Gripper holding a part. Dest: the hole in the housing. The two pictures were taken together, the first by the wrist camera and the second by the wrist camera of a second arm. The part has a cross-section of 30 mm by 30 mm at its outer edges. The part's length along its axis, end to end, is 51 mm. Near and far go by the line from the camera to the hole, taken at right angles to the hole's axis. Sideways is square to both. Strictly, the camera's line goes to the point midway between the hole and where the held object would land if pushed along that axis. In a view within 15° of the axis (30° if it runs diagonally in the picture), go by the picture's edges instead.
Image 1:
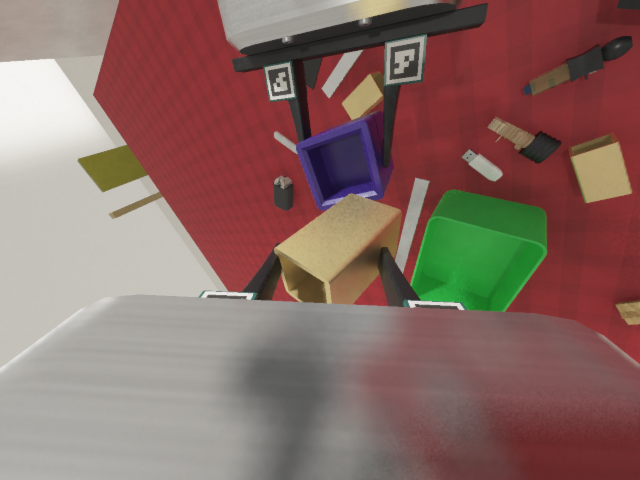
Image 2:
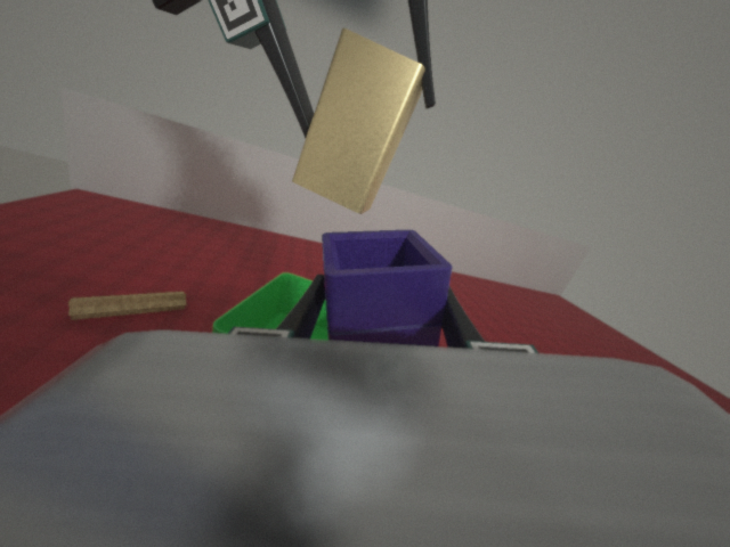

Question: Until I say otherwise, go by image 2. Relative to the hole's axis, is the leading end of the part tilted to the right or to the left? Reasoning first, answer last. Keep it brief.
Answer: Leading end at [335, 196]
50 mm back along its center line: [384, 69]
If it were straight, that would be at [330, 51]
The difference has a component of 54.6 px to the right
At about 2.76 px/mm, that's 54.6 / 2.76 = 19.8 mm
Its back end leans asin(19.8 / 50) = 23° that way, so its leading end points to the left
So: Left

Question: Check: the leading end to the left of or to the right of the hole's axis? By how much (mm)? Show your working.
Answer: Leading end at [335, 196], hole at [378, 247]
Gap along the axis ≈ 13.2 mm
Pushed straight in, it lands at [336, 226]
Its miss has a component of 42.4 px to the left
Scale that way ≈ 2.43 px/mm
Offset = 42.4 / 2.43 = 17.4 mm
So: Left, 17.4 mm

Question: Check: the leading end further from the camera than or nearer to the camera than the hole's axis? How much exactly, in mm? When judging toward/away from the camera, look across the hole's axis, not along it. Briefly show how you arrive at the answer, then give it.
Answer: Image 2: leading end at [335, 196], hole at [378, 247]
Image 1: leading end at [372, 225], hole at [339, 171]
Let g be the gap along the axis, d the offset away from image 2's camera, and s the offset to the right in image 2
s ≈ -17.4 mm
In image 2 it looks 21.2 mm out along the axis: 0.93 g + 0.36 d + 0.03 s = 21.2
In image 1 it looks 31.8 mm across the axis (right is positive): 0.81 d - 0.59 s = 31.8
Solving: g = 13.1 mm, d = 26.6 mm
So: Further, 26.6 mm

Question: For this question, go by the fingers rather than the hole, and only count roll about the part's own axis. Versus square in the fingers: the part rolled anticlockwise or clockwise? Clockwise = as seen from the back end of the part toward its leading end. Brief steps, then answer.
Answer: Across its leading end, its midline runs from [303, 181] to [366, 211]
Square in the fingers, that would run from [305, 181] to [365, 211]
So it's rolled about 6° anticlockwise
So: Anticlockwise

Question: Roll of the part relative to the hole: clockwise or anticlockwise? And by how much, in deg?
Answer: Clockwise, 20°

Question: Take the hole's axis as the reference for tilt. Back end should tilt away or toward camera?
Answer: toward

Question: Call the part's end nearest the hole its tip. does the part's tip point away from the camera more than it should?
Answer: no
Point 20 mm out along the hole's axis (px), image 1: [327, 183]
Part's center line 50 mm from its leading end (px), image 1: [306, 285]
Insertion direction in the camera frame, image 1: [0.34, -0.51, 0.79]
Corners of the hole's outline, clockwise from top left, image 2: [334, 235], [406, 232], [434, 261], [340, 267]
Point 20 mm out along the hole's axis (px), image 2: [381, 191]
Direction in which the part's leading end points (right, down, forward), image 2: [-0.41, 0.85, 0.33]
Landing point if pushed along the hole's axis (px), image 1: [376, 214]

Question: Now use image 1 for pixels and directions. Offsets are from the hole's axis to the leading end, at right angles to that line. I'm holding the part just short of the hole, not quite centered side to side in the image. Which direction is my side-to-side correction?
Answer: Leftward.

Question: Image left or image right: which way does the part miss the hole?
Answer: Image right
